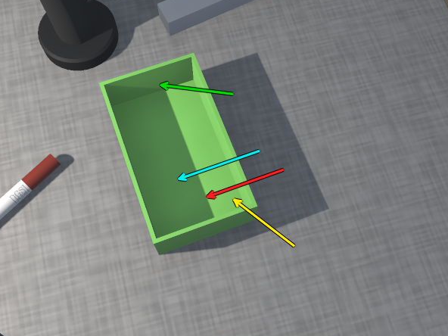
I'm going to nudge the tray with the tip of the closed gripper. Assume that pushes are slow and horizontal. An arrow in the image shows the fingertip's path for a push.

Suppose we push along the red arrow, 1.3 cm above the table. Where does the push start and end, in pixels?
From [282, 169] to [207, 196]

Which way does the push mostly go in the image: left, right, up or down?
left

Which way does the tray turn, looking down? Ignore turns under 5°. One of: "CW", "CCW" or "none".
CW
